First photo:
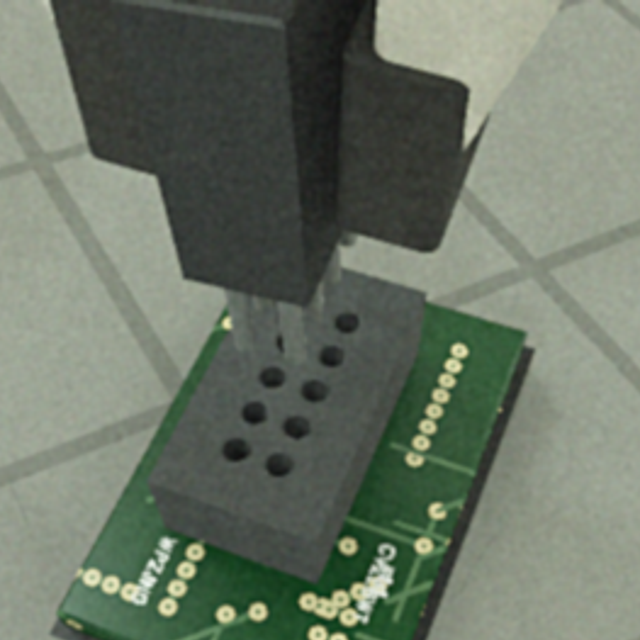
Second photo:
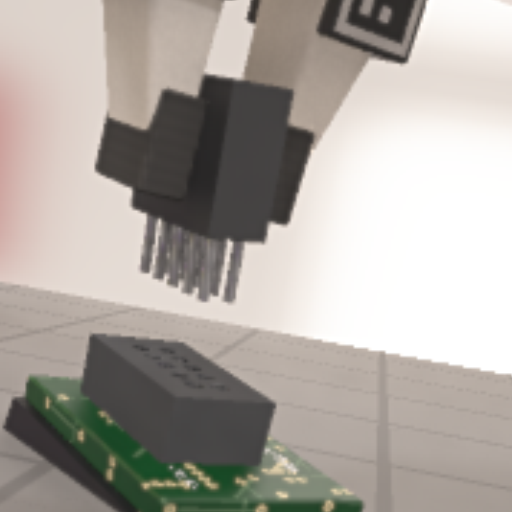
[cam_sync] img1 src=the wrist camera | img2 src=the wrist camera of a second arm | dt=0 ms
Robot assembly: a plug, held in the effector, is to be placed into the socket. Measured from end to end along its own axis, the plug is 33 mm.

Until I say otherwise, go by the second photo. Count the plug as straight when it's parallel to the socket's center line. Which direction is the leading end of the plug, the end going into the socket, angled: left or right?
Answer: right
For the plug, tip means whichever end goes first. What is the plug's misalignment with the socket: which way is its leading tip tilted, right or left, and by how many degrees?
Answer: Right, 3 degrees
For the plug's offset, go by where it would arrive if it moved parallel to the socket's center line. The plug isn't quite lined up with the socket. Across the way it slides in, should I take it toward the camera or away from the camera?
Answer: toward
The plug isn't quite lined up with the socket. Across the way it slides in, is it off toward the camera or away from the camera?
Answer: away
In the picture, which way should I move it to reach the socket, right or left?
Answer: right
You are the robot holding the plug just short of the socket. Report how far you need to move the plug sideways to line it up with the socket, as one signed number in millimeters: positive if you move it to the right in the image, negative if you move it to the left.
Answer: +2 mm
